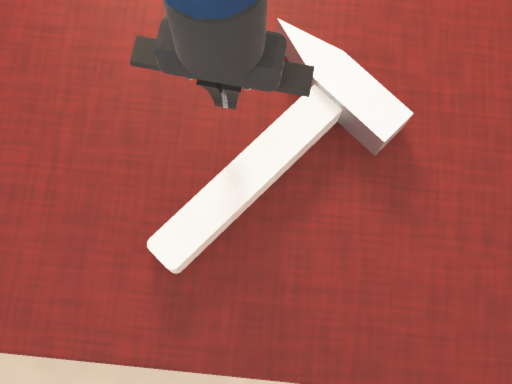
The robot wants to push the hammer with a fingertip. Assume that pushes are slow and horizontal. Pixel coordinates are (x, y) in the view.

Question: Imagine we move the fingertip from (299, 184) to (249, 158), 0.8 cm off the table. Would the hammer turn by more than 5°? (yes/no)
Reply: yes
